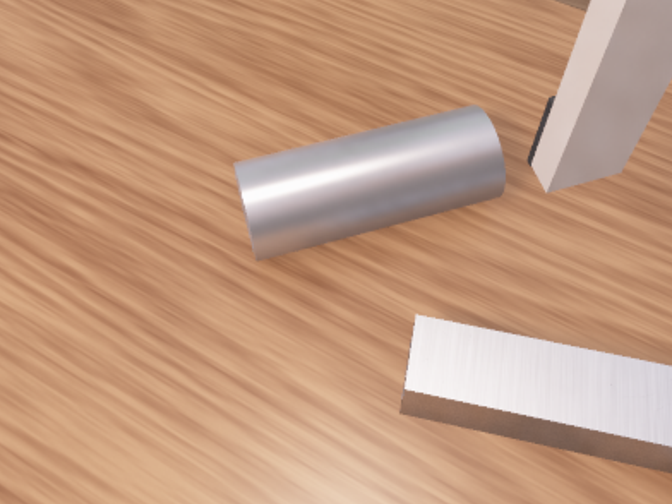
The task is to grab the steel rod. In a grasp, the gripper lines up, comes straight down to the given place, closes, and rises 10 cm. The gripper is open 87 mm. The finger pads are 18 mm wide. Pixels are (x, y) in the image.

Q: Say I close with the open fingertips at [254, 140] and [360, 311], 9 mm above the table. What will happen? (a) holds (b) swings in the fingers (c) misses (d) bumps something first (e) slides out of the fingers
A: b
